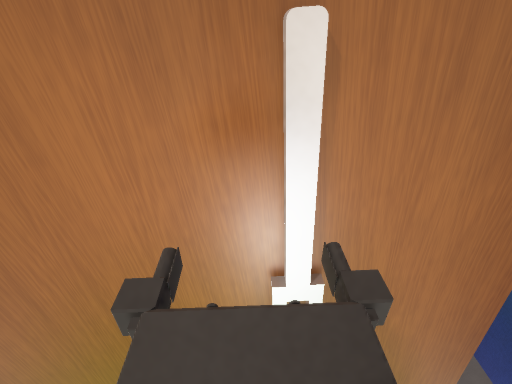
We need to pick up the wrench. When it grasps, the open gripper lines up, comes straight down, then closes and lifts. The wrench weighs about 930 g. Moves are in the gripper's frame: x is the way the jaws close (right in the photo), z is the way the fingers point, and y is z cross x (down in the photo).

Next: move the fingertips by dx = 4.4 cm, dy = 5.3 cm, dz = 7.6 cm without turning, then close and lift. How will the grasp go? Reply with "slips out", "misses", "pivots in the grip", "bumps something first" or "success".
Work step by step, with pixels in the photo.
Open fingertips: [254, 236] and [343, 233]
Their height above the table: 0.6 cm
Way in: clear.
The fingers overlap it by 0.9 cm from their tips.
Width at the pads: 2.4 cm
Once gripped, the pads press on it head-on.
Weight: about 930 g
Center of mass: [298, 222], 1.6 cm horizontally from the middle of where it's gripped
The pads can hold that.
Answer: success

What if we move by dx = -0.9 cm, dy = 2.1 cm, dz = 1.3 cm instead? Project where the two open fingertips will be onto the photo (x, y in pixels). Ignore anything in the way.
[175, 266] and [300, 261]

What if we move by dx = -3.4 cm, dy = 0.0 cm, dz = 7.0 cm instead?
[155, 194] and [259, 191]

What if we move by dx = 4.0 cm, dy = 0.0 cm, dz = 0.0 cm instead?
[248, 254] and [389, 249]

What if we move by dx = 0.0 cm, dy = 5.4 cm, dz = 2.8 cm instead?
[199, 280] and [306, 276]
